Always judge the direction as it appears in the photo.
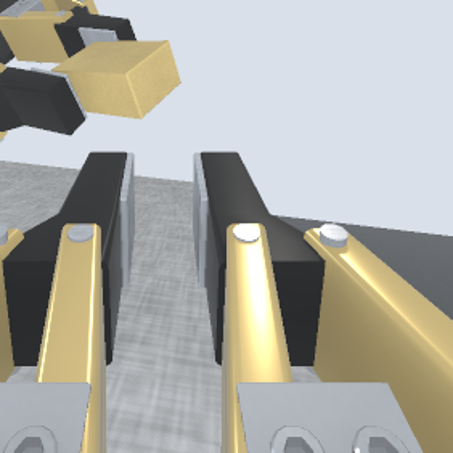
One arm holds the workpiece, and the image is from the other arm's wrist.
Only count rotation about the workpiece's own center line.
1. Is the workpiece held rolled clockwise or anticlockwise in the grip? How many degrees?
8° clockwise

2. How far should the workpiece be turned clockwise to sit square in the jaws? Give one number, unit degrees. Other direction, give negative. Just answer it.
-8
